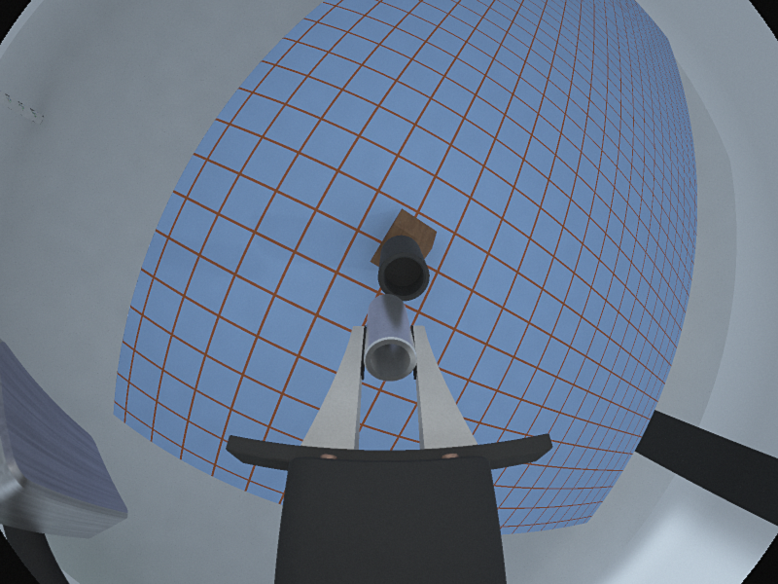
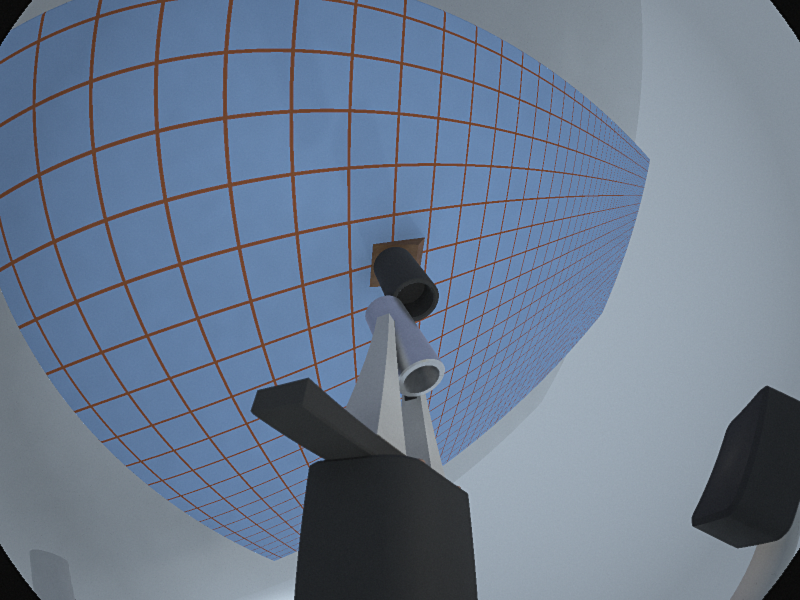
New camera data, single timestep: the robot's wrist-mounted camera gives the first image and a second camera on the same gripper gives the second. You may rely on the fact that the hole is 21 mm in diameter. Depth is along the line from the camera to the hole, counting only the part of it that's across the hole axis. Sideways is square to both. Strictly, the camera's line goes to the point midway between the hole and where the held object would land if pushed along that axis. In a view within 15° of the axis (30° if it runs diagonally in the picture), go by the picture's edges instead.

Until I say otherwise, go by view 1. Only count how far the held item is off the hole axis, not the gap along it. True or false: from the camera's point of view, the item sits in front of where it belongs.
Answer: False
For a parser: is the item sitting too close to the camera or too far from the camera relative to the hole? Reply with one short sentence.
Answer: It is too far from the camera.
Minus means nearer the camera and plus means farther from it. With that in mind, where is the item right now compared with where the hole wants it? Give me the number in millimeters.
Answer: +15.5 mm
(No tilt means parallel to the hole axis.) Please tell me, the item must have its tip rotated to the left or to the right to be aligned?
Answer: To the right.
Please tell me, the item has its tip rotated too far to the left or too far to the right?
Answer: Too far to the left.
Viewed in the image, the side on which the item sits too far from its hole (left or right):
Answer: Left
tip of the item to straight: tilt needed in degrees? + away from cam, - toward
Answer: -3°
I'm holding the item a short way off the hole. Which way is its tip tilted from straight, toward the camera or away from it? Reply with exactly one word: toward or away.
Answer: away
